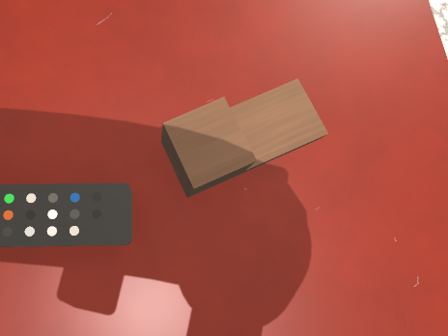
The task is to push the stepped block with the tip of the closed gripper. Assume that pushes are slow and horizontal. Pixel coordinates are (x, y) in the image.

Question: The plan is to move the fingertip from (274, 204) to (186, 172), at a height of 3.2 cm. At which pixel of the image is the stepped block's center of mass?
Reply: (225, 142)

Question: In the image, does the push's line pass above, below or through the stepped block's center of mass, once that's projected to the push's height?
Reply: Below it

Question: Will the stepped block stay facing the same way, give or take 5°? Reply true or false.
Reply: false
